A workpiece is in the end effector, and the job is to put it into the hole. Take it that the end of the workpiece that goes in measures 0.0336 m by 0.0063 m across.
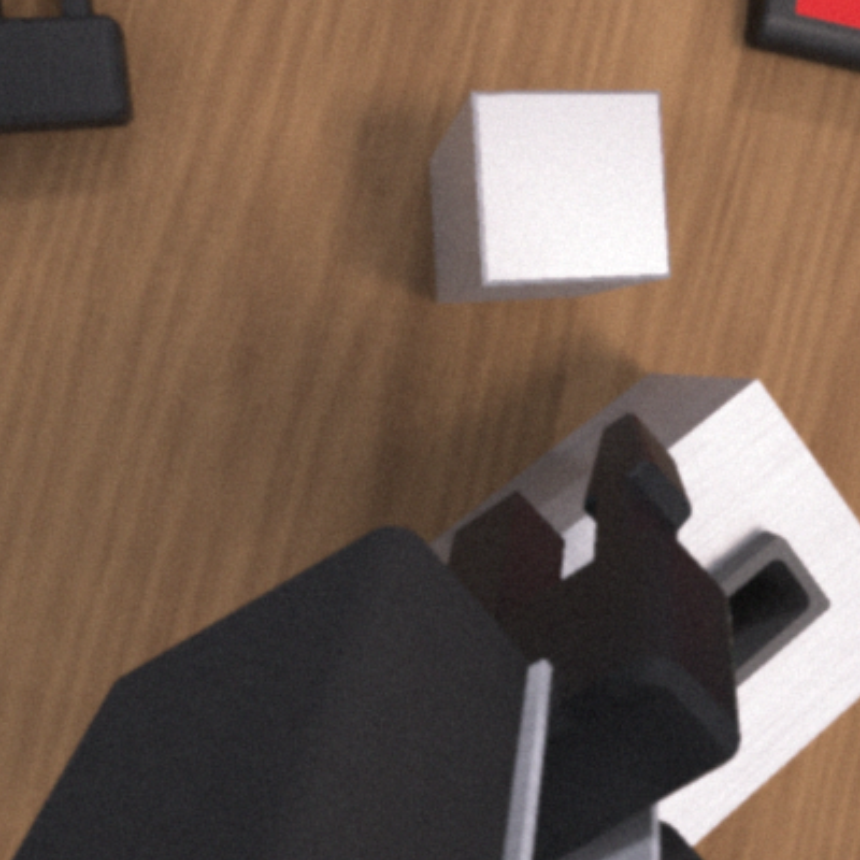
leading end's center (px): (511,532)
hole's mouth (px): (682,676)
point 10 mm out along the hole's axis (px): (709,699)
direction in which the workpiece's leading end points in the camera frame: [0.00, -0.42, 0.91]
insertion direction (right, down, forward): [-0.26, 0.02, 0.96]
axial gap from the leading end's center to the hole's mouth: 33.0 mm
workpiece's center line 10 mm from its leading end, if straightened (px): (531,551)
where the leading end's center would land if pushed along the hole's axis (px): (464,490)
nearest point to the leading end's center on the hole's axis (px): (789,769)
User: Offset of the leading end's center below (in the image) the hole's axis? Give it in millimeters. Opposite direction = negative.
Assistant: -21.9
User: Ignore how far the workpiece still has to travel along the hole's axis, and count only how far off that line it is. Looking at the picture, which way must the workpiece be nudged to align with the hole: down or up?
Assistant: Down
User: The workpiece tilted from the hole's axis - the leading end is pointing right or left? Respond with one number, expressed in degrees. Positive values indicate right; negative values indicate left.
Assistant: +14
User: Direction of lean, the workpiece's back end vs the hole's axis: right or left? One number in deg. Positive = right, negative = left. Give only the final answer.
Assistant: -14
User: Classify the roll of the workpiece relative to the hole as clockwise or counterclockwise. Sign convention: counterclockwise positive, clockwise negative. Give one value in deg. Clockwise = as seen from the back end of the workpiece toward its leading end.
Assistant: +4
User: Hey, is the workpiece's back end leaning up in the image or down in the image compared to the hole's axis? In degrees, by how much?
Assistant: down, 26°
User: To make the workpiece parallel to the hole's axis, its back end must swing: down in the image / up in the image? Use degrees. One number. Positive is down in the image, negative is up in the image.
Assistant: -26
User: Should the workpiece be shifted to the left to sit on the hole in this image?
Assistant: No
